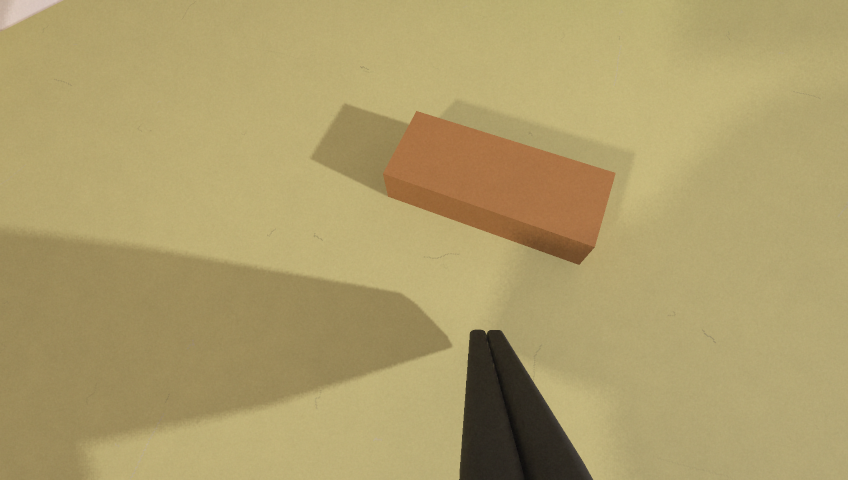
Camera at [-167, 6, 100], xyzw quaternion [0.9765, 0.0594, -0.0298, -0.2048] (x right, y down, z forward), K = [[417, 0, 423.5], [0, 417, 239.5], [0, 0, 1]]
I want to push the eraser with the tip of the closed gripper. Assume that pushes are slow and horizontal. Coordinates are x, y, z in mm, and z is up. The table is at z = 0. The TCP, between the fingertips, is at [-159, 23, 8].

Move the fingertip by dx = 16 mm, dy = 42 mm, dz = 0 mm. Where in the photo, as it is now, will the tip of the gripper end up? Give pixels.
[559, 186]

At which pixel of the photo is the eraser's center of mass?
[495, 185]

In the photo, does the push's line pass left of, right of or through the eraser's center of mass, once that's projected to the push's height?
Right of it

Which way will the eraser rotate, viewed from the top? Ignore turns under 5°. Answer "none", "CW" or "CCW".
CCW

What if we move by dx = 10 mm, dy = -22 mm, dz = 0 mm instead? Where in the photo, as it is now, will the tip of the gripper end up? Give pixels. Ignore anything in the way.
[528, 467]

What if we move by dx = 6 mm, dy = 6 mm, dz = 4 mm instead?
[515, 316]

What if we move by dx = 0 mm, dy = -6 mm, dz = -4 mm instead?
[481, 376]
